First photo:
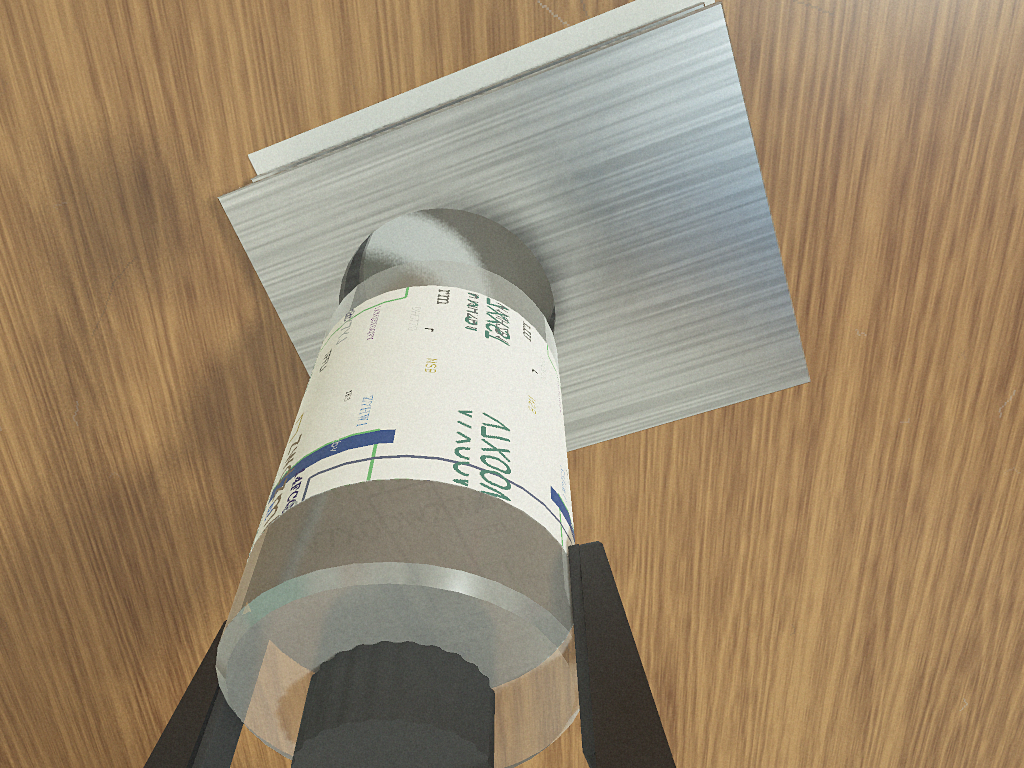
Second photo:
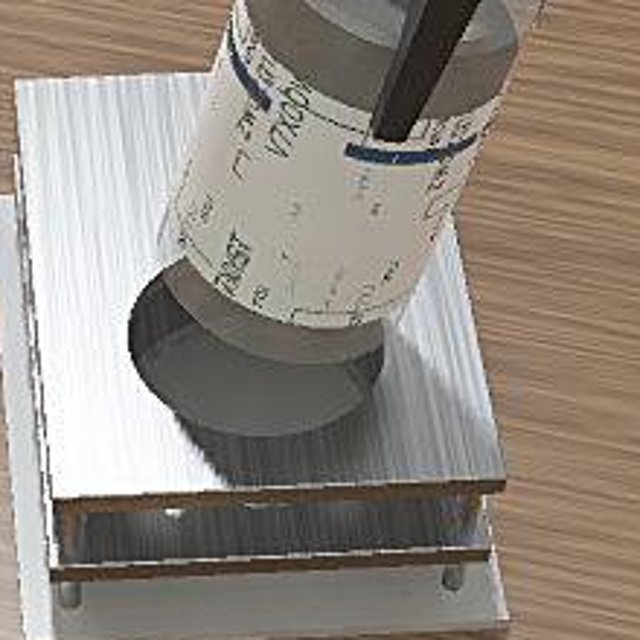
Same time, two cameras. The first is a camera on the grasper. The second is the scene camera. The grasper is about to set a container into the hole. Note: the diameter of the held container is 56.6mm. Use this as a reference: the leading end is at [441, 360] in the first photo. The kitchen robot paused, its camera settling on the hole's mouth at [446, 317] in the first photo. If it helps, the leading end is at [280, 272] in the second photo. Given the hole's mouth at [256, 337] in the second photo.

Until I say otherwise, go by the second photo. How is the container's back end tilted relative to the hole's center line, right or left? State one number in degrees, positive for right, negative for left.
+11.0
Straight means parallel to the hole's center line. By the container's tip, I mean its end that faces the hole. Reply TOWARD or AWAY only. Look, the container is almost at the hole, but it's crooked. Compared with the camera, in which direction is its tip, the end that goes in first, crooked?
TOWARD
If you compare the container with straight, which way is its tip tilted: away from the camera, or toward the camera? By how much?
Toward the camera, 1.7 degrees
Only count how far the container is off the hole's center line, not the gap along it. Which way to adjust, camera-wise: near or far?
Near.
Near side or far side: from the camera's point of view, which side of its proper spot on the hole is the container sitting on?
Far side
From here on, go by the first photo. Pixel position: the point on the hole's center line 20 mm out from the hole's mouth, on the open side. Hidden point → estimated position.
[436, 345]
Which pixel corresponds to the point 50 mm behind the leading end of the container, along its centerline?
[424, 504]
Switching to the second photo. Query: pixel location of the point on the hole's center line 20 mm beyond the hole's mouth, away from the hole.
[262, 275]
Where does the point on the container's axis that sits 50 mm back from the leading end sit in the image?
[347, 104]
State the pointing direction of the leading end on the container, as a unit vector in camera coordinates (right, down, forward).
[-0.19, 0.57, 0.80]
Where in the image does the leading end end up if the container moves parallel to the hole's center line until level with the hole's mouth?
[273, 336]
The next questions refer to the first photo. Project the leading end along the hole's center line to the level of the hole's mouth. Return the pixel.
[452, 329]
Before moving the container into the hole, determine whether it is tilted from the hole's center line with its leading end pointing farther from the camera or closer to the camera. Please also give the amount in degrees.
Closer, 8.8 degrees
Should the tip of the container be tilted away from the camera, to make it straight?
Yes
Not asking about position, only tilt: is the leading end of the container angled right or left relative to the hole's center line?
Left
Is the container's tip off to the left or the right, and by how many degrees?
The left, 6.7°
